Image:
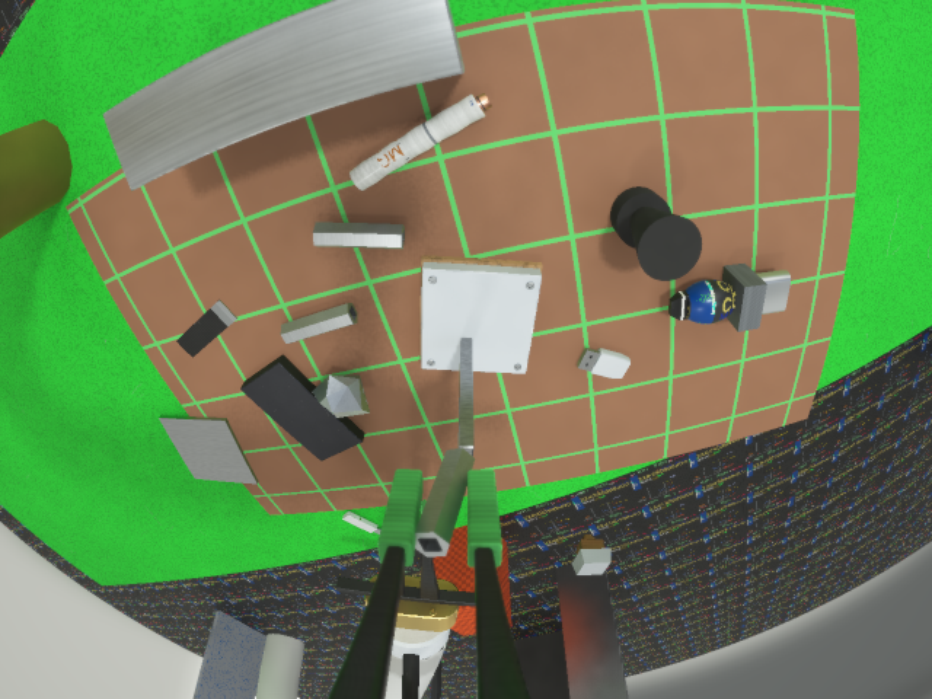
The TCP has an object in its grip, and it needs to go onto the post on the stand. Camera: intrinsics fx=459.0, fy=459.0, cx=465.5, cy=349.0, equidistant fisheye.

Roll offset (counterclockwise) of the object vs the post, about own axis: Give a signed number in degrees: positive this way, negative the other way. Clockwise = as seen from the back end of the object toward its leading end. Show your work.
Across its leading end, its midline runs from [444, 461] to [474, 458]
Matched to the post, that would run from [443, 457] to [475, 463]
So it's rolled about 22° counterclockwise
Answer: 22
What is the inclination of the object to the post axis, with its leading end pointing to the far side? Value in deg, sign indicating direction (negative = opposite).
10
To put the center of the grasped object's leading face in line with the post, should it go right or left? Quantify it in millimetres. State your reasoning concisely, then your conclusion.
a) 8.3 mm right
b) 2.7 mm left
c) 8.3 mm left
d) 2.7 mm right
Leading end at [459, 460], post at [465, 452]
Gap along the axis ≈ 6.5 mm
Pushed straight on, it lands at [459, 448]
Its miss has a component of 6.5 px left
Scale that way ≈ 2.44 px/mm
Offset = 6.5 / 2.44 = 2.7 mm
Answer: d
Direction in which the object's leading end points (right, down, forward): [0.20, -0.42, 0.89]
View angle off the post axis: 48°
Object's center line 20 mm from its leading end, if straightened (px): [458, 500]
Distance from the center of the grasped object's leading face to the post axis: 3.8 mm
